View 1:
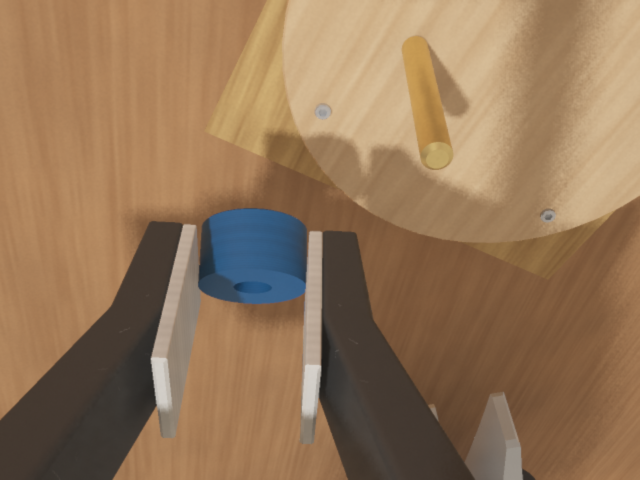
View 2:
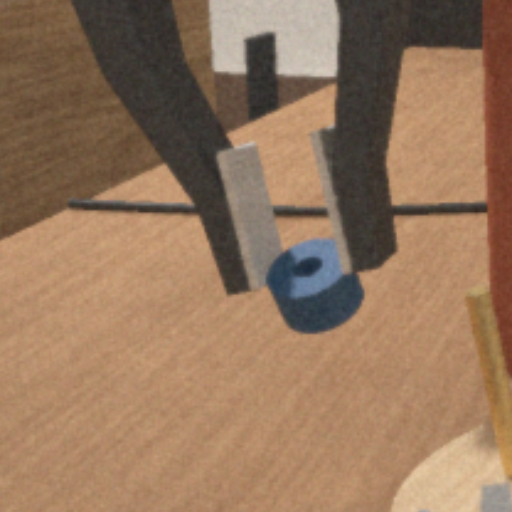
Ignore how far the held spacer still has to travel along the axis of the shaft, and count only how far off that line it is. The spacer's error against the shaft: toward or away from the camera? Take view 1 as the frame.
Away

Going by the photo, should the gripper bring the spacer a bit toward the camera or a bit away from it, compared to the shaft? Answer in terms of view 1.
A bit toward the camera, 10.4 mm.

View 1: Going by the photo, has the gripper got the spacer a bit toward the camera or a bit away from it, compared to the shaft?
A bit away from the camera, 10.4 mm.

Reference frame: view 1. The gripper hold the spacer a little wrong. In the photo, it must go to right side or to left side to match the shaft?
Right side

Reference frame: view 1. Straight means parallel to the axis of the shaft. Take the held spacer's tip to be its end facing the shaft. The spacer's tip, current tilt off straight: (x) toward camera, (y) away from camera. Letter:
x
